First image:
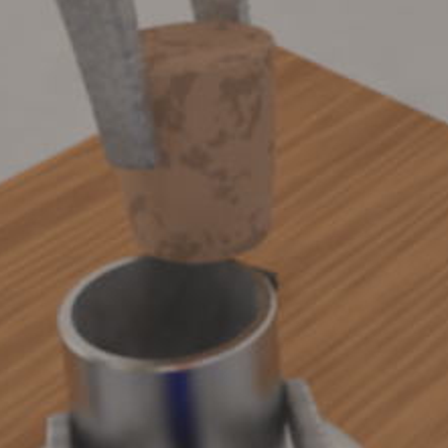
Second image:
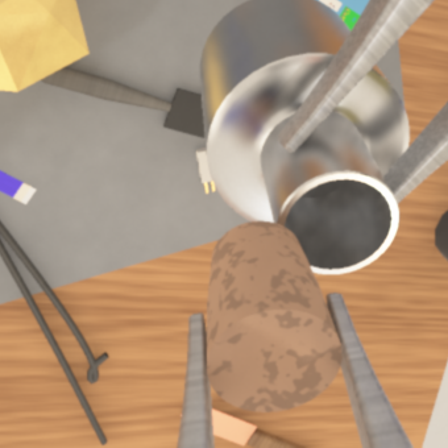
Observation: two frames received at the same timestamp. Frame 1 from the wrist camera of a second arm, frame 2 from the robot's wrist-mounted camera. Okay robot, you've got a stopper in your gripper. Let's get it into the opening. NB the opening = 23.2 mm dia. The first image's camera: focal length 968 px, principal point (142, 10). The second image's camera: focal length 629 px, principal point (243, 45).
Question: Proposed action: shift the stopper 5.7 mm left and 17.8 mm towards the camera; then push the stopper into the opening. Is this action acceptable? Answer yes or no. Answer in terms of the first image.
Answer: Yes. It's already straight, so go ahead.
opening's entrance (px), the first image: (165, 302)
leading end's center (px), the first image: (202, 228)
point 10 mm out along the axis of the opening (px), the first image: (157, 227)
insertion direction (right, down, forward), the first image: [0.11, 0.96, 0.25]
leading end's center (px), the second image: (256, 258)
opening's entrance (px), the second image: (338, 225)
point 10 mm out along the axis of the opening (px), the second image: (350, 257)
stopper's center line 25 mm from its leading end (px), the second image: (273, 355)
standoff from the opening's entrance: 0.1 mm
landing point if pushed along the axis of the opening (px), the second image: (256, 257)
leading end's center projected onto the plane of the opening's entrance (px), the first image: (202, 229)
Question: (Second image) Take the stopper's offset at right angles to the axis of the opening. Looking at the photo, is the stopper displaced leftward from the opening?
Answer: Yes
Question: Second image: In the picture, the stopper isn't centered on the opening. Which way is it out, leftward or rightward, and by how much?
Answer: Leftward, 18.6 mm
